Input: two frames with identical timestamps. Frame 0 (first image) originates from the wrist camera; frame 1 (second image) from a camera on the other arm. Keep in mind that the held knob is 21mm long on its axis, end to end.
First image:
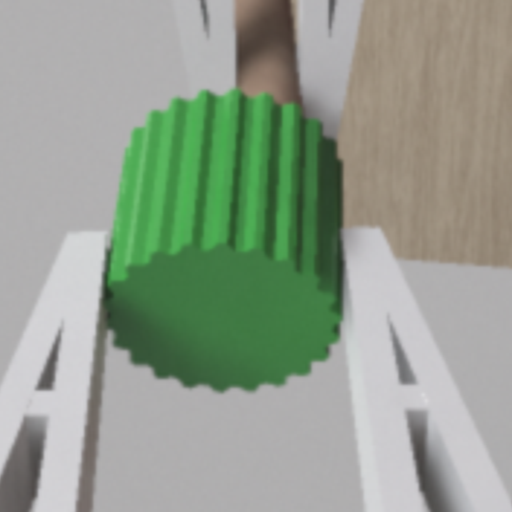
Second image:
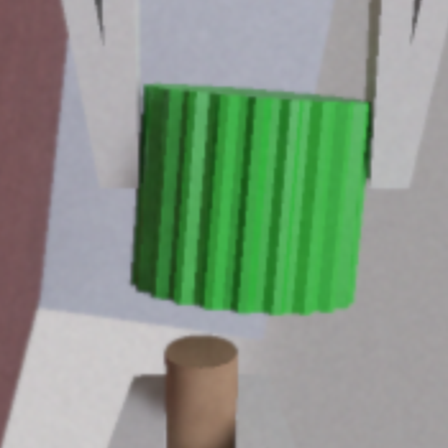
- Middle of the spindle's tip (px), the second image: x=201, y=351
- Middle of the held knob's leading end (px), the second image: x=241, y=291

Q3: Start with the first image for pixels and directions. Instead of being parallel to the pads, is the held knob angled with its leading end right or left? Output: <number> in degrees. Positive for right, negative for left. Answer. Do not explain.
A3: 4
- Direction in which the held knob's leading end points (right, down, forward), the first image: [0.07, -0.68, 0.73]

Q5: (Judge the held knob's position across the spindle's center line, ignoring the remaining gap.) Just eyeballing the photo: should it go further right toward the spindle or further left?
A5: It should go further right.
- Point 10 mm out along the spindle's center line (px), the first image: x=274, y=182

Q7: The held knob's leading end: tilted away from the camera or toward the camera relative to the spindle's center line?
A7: Toward

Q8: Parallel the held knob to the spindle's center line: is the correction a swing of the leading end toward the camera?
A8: No
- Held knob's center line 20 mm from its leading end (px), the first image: x=221, y=313
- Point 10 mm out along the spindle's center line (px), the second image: x=201, y=267
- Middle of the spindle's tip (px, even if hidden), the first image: x=270, y=133
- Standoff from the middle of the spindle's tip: 7.3 mm
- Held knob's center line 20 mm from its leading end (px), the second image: x=257, y=102
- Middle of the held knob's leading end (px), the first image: x=233, y=167
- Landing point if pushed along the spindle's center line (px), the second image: x=240, y=352
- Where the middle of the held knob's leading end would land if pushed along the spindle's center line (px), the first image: x=232, y=132

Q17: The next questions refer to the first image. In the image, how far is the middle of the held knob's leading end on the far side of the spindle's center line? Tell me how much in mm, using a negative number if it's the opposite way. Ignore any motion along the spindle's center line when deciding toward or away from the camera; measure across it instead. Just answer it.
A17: -0.4

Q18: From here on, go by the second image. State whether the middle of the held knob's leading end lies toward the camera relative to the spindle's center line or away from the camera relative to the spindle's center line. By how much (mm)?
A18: Toward, 0.2 mm

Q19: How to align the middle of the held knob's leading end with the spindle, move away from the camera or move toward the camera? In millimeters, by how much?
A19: Away, 0.2 mm
